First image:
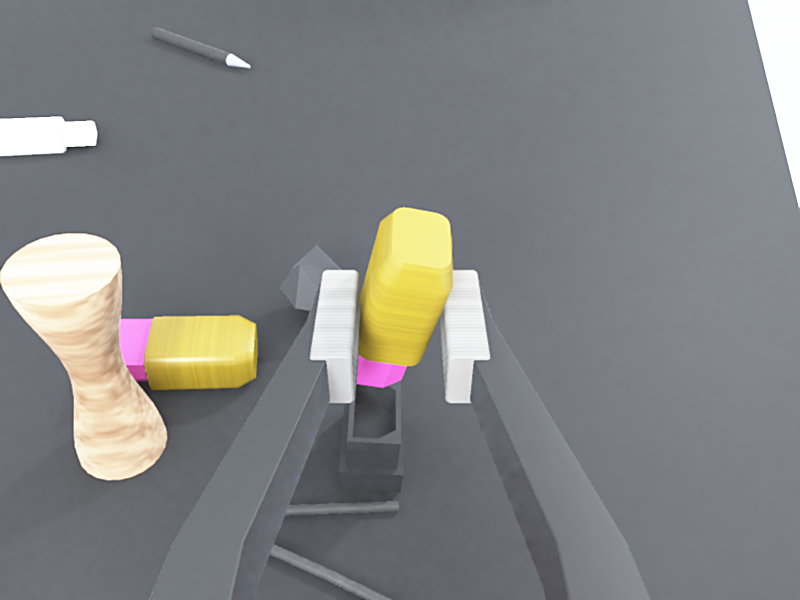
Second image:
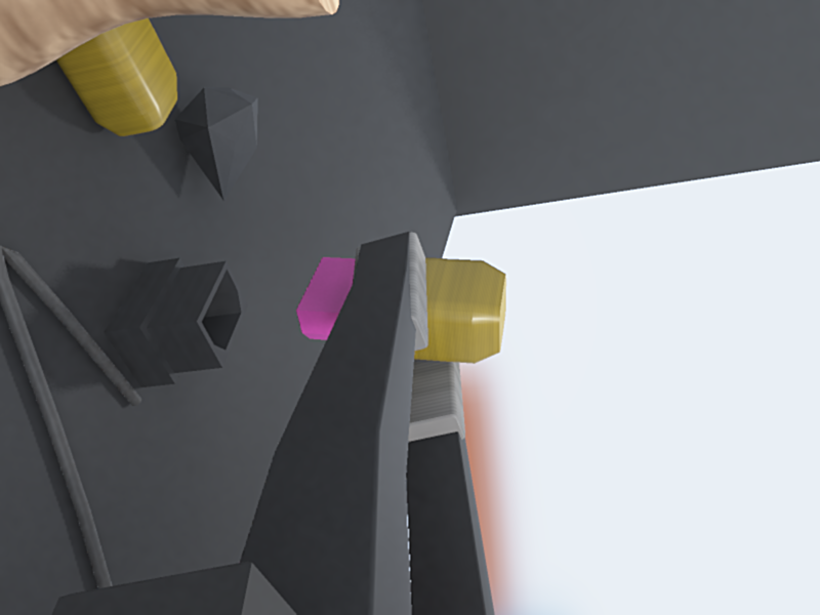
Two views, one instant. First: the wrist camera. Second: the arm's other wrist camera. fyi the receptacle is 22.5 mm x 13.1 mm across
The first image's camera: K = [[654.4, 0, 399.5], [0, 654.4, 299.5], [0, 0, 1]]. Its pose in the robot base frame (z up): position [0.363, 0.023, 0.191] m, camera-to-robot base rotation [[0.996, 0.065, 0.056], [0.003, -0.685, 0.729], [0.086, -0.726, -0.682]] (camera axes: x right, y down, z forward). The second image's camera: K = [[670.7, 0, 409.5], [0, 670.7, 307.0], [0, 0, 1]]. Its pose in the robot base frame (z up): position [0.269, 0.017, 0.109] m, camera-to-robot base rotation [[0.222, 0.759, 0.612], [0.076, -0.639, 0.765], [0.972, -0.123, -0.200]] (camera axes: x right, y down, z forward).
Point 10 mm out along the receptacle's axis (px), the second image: x=258, y=308
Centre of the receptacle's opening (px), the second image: x=224, y=312
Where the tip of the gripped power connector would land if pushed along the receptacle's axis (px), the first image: x=375, y=409
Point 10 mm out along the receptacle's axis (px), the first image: x=377, y=388
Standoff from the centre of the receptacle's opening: 26 mm
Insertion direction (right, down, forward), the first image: [-0.09, 0.73, 0.68]
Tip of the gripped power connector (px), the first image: x=380, y=355
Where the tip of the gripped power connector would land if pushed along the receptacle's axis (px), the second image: x=224, y=313
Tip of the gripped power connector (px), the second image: x=313, y=301
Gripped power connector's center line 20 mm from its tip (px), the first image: x=394, y=313
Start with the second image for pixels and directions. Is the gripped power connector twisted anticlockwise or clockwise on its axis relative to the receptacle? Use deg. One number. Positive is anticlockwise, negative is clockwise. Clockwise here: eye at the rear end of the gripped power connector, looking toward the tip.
0
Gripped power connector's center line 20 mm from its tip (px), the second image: x=387, y=305
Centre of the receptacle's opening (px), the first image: x=375, y=408
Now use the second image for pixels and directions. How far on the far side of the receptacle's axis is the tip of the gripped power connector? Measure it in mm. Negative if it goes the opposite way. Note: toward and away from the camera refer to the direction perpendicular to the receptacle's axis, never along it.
0
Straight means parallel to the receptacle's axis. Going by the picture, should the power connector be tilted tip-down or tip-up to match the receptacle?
tip-down
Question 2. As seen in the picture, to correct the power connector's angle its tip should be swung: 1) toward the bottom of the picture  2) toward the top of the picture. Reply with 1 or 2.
1
